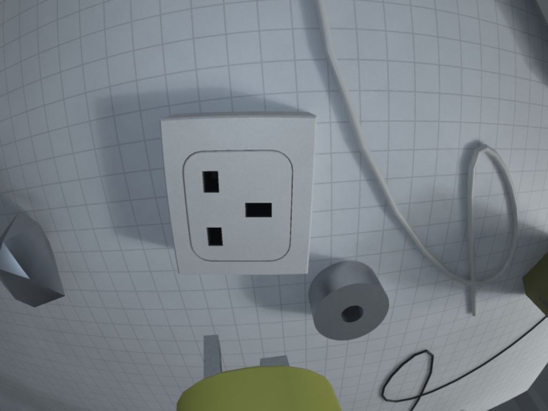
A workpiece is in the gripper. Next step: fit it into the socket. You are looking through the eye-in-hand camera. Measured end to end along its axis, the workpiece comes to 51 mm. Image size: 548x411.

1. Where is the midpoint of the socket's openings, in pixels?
(238, 210)
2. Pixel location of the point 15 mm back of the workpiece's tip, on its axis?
(255, 403)
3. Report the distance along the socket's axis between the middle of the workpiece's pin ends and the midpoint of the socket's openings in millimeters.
44 mm
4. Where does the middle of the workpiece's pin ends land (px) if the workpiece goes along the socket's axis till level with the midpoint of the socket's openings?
(251, 279)
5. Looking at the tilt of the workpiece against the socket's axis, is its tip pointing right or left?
Left
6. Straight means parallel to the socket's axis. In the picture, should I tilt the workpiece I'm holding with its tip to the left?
No
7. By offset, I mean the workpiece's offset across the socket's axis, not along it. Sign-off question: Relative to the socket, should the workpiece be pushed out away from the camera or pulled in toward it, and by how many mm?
In toward the camera, 30 mm
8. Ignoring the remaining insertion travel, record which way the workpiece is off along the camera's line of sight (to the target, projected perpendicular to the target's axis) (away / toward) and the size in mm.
Away, 30 mm
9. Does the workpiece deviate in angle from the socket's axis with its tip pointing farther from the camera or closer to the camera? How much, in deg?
Farther, 1°
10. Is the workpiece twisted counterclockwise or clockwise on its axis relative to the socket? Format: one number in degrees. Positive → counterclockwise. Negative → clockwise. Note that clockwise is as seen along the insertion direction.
0
